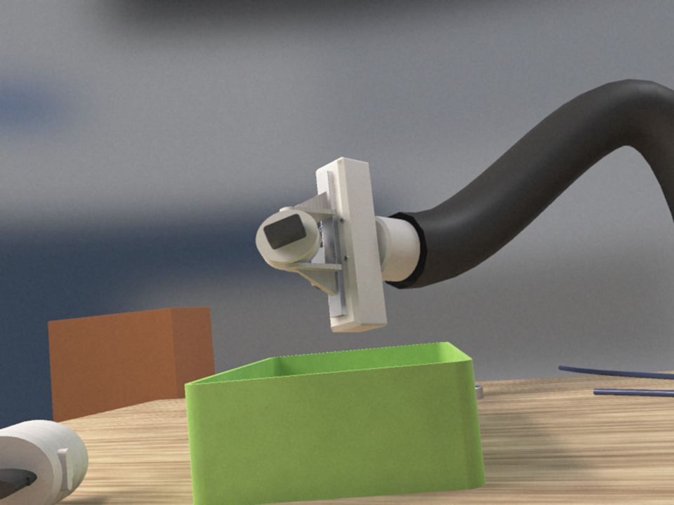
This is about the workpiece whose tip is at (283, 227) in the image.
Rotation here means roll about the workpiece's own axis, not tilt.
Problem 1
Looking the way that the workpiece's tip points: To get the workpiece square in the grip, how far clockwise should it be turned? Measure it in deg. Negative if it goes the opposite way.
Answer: -16.6

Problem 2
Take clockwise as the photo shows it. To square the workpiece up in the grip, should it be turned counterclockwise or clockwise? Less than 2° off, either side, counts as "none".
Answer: Clockwise

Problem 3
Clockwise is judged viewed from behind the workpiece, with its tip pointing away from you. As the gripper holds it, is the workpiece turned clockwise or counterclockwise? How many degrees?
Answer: Clockwise, 16.6°

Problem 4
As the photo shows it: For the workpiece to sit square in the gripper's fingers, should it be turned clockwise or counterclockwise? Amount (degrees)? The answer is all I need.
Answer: Clockwise, 16.6°
